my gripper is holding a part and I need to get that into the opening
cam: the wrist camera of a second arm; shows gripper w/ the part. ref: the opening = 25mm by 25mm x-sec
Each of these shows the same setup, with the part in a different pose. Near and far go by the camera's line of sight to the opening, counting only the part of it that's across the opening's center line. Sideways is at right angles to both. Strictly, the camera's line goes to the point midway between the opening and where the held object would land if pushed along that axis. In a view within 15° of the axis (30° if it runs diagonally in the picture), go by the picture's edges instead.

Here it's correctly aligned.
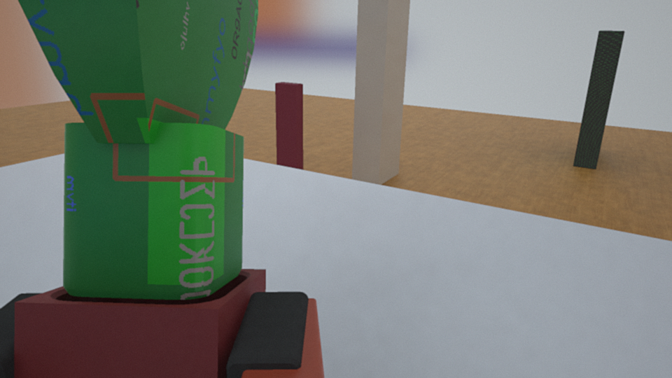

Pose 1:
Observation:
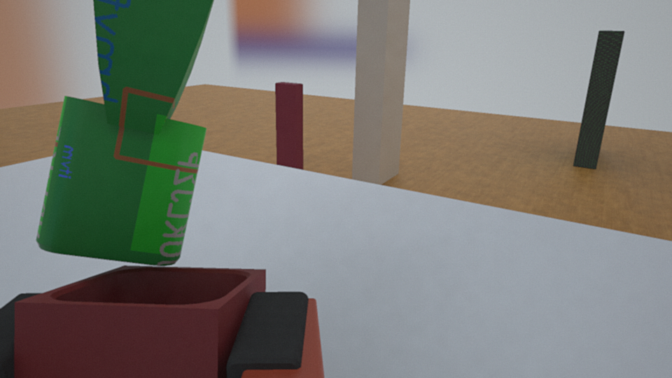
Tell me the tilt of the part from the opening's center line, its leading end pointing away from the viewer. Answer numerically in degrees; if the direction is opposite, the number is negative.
5

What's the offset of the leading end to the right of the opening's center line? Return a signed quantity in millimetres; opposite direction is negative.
-7.7

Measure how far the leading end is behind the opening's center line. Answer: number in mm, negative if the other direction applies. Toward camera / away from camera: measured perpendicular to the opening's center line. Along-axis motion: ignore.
14.2

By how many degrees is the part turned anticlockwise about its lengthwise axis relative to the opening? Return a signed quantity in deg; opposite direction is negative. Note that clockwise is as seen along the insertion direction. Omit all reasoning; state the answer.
24

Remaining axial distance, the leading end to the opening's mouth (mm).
4.7 mm
